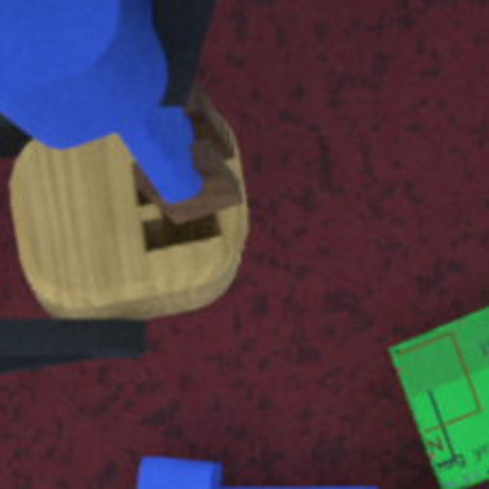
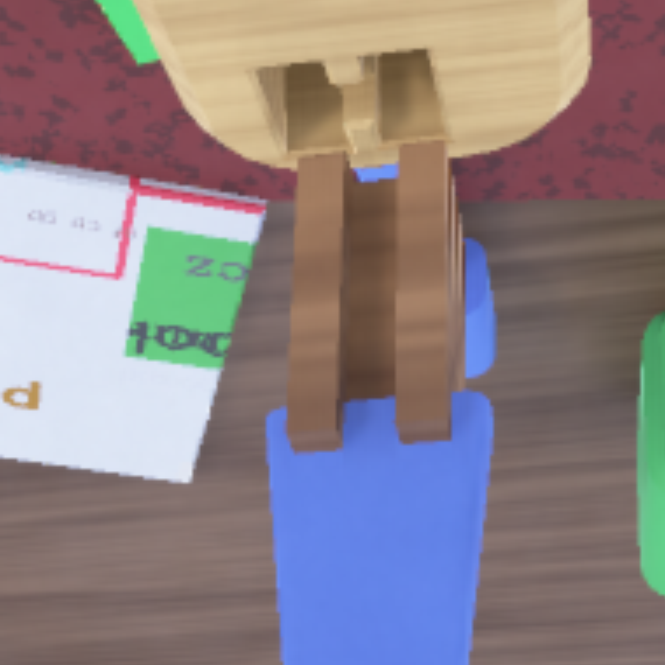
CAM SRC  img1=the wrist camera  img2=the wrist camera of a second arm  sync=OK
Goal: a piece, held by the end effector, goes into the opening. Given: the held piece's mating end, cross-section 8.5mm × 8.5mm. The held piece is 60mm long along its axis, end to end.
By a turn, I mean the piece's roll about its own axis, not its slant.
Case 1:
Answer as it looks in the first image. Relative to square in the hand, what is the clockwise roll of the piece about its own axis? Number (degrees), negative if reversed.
-13

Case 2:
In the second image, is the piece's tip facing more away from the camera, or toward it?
Away
